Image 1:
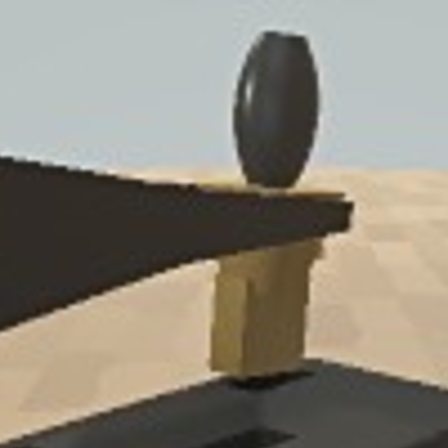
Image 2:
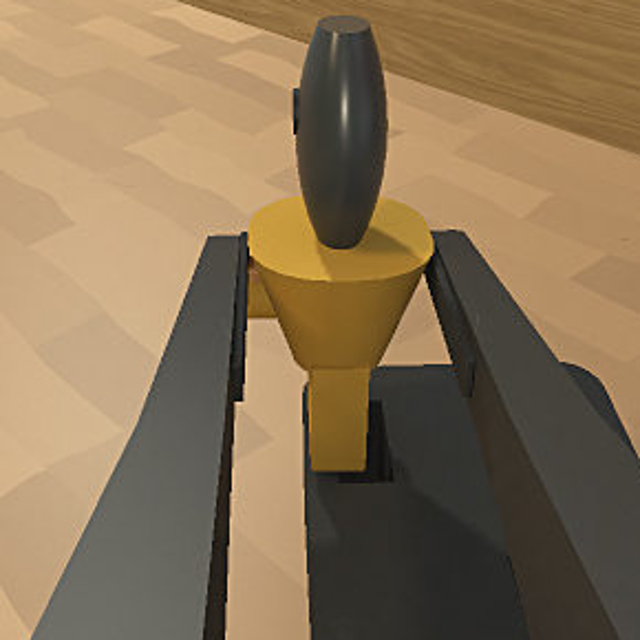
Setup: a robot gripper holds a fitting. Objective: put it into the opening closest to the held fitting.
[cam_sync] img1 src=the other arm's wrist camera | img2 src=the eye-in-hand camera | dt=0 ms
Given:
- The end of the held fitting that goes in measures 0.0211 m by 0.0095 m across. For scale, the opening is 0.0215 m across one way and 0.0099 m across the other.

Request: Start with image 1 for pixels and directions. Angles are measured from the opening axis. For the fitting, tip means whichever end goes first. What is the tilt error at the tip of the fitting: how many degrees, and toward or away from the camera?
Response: 4° toward the camera
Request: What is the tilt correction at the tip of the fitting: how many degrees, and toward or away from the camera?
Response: 4° away from the camera
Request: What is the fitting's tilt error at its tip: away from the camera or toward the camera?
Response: The tip is off by 4° toward the camera.
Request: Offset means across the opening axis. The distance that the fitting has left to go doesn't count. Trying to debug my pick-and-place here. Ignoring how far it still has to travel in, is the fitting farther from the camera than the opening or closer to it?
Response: Farther
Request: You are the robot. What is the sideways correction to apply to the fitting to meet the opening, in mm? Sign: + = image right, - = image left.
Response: +3.5 mm
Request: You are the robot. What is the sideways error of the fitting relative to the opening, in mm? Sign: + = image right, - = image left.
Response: -3.5 mm
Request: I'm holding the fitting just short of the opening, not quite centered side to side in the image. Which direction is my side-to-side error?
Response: Leftward.
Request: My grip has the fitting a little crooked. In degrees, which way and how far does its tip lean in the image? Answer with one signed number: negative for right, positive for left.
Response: 5°
